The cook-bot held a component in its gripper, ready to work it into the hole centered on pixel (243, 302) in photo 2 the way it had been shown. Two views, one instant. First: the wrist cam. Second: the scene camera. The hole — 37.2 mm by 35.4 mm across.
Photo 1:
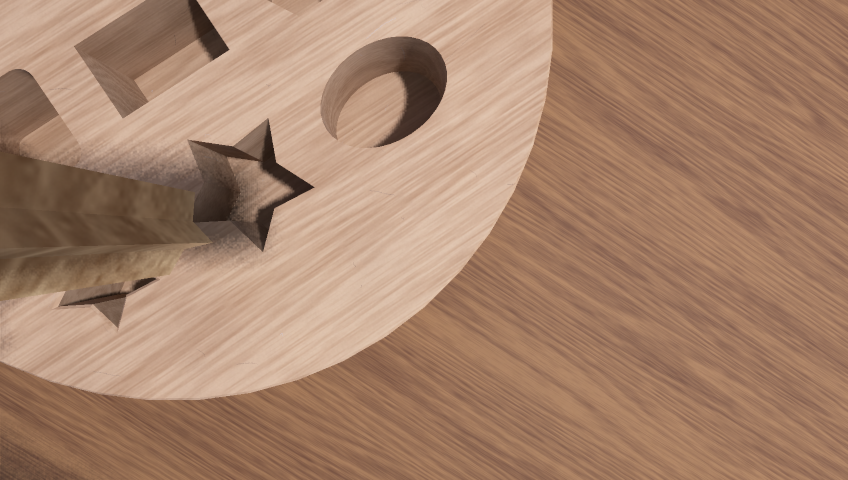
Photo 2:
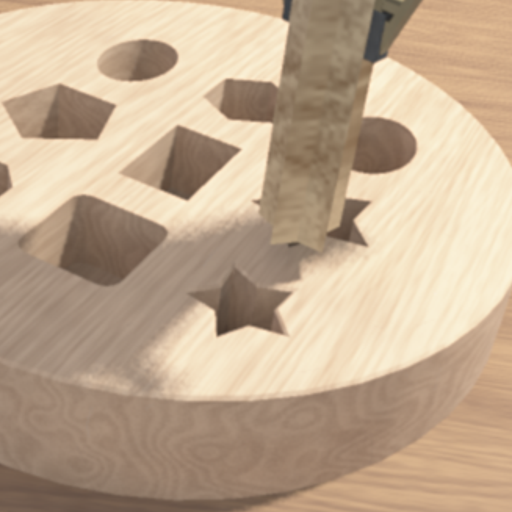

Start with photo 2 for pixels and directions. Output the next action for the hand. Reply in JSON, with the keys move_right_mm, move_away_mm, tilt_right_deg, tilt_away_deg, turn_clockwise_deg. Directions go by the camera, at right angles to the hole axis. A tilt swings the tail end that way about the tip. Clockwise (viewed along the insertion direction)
{"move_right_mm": -14.2, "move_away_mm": -32.6, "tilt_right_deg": 0, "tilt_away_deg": 0, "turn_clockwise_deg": -15}
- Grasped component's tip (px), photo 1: (168, 229)
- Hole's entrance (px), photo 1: (100, 277)
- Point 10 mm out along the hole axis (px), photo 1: (79, 280)
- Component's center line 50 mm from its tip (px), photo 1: (37, 225)
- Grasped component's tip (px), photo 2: (298, 227)
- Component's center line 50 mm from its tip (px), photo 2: (320, 106)
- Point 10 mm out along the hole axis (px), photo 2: (247, 279)
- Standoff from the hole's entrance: 11 mm
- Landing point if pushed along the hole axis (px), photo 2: (293, 251)
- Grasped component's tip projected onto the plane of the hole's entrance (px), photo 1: (185, 229)
